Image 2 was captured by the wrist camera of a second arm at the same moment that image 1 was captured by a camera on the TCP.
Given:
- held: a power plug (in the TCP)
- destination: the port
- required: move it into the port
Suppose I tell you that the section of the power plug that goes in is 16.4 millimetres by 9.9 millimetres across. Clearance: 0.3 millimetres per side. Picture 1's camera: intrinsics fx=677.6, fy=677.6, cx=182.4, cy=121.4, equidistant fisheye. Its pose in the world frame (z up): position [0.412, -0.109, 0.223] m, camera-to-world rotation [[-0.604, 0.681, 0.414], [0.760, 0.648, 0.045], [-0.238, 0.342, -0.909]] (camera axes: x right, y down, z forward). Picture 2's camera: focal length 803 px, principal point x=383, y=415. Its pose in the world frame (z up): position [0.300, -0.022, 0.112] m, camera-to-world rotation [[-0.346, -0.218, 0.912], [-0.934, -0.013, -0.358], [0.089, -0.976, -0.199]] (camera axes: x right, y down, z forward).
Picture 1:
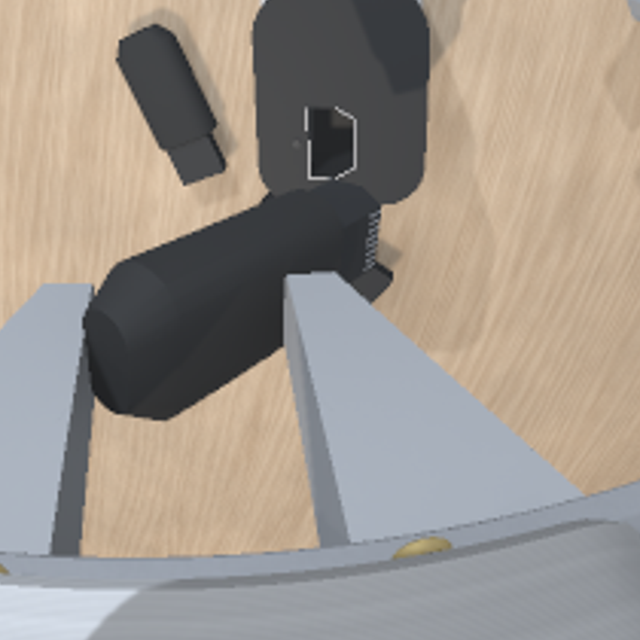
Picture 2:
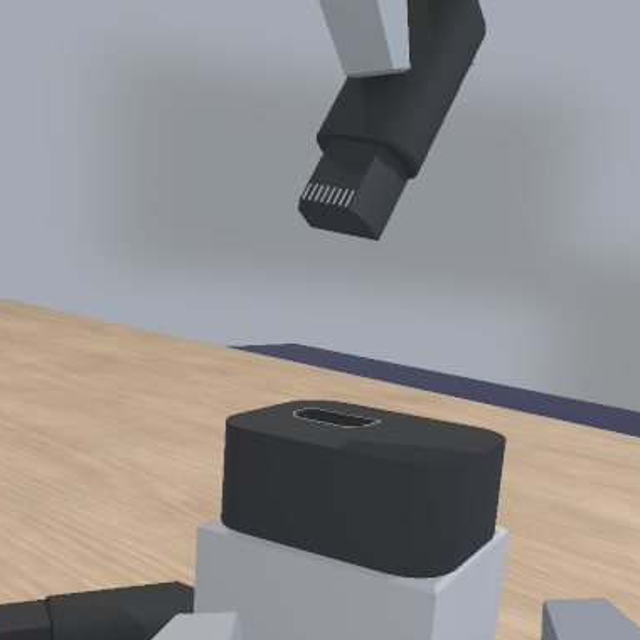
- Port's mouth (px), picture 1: x=331, y=143
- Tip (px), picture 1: x=354, y=228
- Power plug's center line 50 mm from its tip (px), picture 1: x=144, y=343
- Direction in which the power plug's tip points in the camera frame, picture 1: [0.70, -0.18, 0.69]
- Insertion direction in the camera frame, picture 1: [0.24, -0.34, 0.91]
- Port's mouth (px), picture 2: x=332, y=417
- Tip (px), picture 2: x=333, y=219
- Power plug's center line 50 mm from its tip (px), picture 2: x=434, y=20
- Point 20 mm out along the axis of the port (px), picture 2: x=339, y=323
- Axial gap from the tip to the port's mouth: 40 mm
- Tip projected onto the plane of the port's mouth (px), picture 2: x=318, y=422
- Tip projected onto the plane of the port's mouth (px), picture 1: x=356, y=144
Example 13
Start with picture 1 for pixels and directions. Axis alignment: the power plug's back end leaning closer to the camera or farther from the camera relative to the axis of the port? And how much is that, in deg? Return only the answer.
Closer, 7°
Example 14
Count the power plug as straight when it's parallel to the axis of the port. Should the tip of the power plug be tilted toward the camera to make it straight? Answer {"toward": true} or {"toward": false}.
{"toward": true}
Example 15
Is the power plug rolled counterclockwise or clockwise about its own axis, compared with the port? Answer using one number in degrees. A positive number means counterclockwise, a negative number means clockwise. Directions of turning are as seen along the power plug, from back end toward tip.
-2
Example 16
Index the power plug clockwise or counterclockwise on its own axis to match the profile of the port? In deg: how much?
Counterclockwise, 2°
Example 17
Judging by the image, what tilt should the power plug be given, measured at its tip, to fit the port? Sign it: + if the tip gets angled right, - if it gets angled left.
-31°
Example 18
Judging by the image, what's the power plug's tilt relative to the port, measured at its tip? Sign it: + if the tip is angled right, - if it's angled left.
31°
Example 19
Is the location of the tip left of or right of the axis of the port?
Right
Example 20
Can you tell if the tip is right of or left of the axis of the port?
Right
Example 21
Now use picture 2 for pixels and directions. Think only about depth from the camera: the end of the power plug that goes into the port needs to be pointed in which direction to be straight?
Away from the camera
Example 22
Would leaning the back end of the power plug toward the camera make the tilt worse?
No
